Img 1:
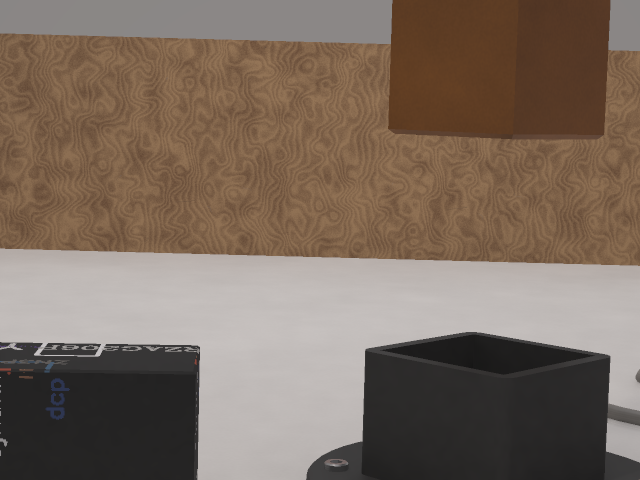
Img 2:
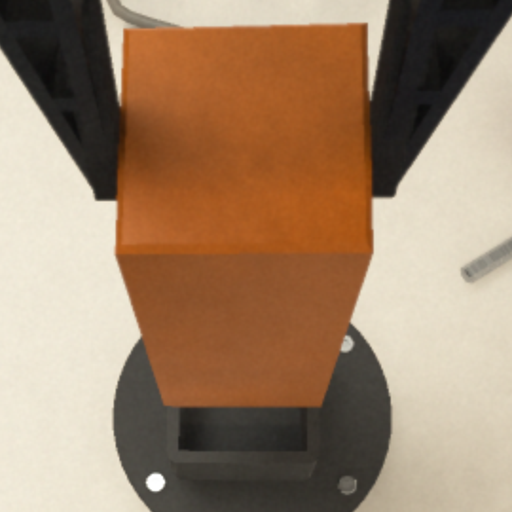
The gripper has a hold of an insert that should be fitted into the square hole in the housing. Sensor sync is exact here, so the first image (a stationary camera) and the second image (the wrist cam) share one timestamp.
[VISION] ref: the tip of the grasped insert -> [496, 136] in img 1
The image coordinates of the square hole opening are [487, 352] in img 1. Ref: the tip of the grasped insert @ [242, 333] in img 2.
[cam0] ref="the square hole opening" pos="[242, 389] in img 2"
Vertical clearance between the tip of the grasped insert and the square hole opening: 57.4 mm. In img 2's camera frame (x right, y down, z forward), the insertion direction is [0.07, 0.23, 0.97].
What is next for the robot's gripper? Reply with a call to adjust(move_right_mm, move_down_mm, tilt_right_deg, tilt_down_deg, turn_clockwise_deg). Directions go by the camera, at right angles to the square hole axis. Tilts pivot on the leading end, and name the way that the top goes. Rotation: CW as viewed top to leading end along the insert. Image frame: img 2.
adjust(0.2, 0.0, 0, 0, 0)
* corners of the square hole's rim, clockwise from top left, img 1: [380, 350], [474, 334], [595, 355], [503, 374]
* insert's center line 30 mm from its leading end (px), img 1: [500, 20]
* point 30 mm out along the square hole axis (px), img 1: [492, 240]
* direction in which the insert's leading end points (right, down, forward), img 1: [-0.03, 0.99, 0.10]
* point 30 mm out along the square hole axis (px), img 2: [243, 362]
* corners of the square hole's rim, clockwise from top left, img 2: [180, 328], [306, 328], [307, 451], [178, 450]
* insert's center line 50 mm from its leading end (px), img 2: [242, 260]
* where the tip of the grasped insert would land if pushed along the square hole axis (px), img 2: [242, 389]
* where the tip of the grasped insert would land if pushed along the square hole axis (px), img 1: [487, 352]

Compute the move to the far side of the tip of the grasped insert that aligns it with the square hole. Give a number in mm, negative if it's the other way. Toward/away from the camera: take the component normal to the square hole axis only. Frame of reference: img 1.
0

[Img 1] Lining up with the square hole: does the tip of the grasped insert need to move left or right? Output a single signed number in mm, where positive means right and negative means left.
0
